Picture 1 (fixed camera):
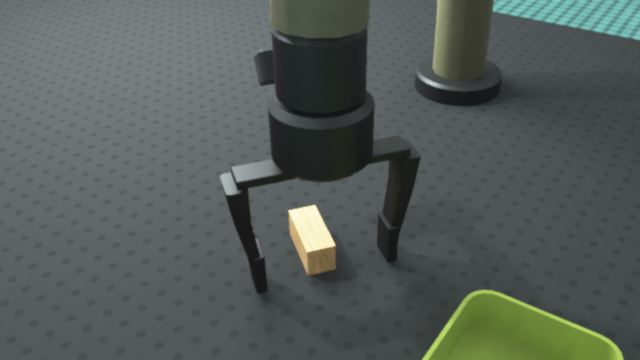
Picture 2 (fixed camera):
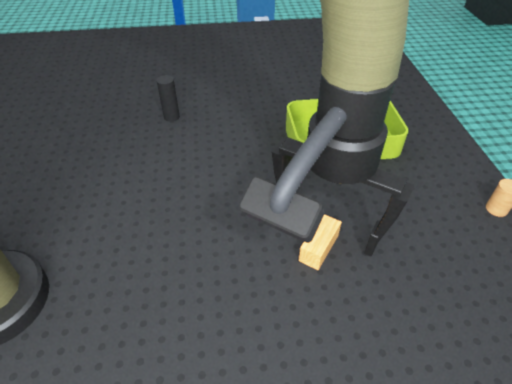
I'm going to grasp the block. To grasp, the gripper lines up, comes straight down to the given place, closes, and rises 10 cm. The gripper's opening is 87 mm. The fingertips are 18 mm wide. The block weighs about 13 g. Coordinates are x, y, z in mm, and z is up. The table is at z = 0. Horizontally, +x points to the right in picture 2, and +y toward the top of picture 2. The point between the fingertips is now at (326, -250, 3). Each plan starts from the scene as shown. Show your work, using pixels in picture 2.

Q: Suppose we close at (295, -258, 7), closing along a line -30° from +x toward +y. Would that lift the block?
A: Open fingertips: (261, 216) and (338, 251)
Their height above the table: 7 mm
Way in: clear.
The fingers overlap it by 15 mm from their tips.
Width at the pads: 20 mm
Once gripped, the pads press on it head-on.
Weight: about 13 g
Center of mass: (320, 241), 1 mm horizontally from the middle of where it's gripped
The pads can hold that.
Answer: Yes

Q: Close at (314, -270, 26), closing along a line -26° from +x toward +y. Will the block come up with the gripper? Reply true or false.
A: Open fingertips: (279, 215) and (364, 246)
Their height above the table: 26 mm
Way in: clear.
Between the pads: nothing. They close 4 mm short of it.
Answer: false
